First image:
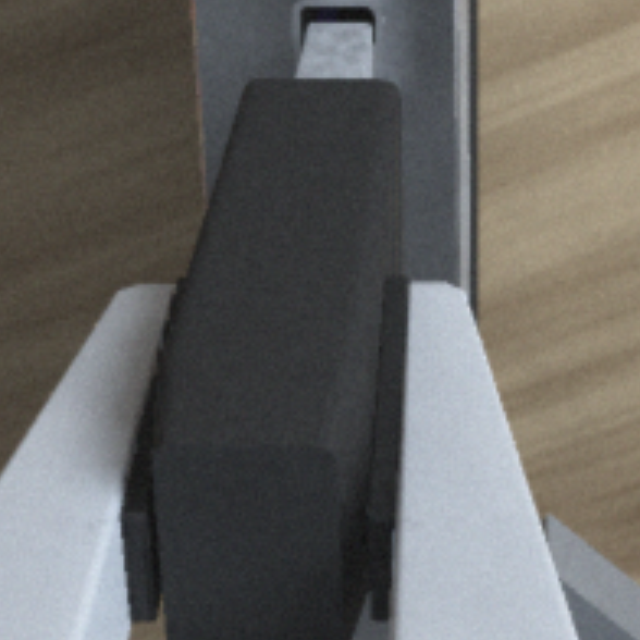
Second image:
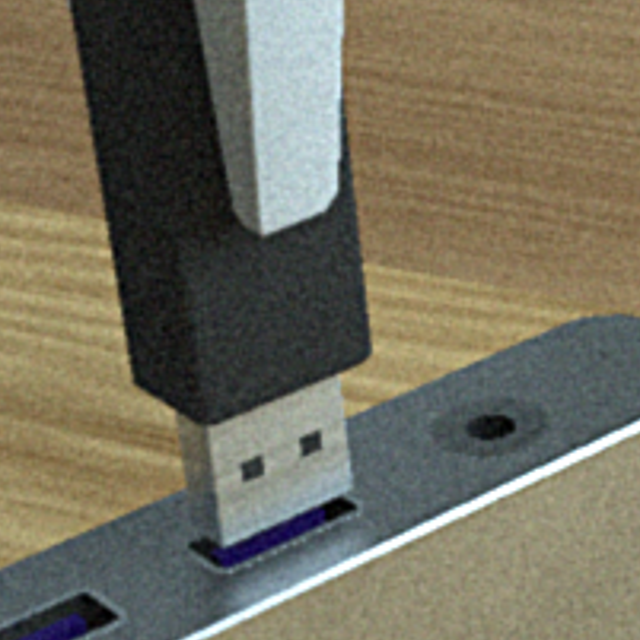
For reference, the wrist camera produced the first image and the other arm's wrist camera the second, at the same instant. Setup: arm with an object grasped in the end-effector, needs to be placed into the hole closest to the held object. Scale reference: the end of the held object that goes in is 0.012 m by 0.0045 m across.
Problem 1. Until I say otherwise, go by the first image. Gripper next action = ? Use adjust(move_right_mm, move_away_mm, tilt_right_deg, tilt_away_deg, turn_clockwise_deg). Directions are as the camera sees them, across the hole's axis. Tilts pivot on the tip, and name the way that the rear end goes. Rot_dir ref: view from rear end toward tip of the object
adjust(-0.4, 0.0, 0, 0, 0)
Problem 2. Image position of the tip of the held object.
(342, 99)
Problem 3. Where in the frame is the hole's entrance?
(339, 87)
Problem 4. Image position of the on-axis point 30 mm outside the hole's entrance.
(294, 324)
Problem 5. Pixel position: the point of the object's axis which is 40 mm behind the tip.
(272, 452)
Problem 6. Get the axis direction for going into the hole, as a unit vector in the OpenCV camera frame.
[0.02, -0.39, 0.92]
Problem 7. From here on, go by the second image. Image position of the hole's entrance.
(274, 526)
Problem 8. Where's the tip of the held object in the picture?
(273, 509)
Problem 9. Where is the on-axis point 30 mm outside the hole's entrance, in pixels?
(225, 176)
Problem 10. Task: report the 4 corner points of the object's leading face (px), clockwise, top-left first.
(191, 527), (321, 470), (354, 490), (224, 549)
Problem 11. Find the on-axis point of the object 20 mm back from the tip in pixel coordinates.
(241, 278)
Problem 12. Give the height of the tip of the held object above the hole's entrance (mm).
1.8 mm
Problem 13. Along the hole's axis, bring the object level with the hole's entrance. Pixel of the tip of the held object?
(276, 528)
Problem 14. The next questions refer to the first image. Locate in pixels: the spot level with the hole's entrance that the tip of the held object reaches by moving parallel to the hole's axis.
(344, 87)
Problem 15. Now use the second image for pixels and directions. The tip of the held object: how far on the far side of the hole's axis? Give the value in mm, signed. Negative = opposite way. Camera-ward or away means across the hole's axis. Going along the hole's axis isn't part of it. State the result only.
-0.3
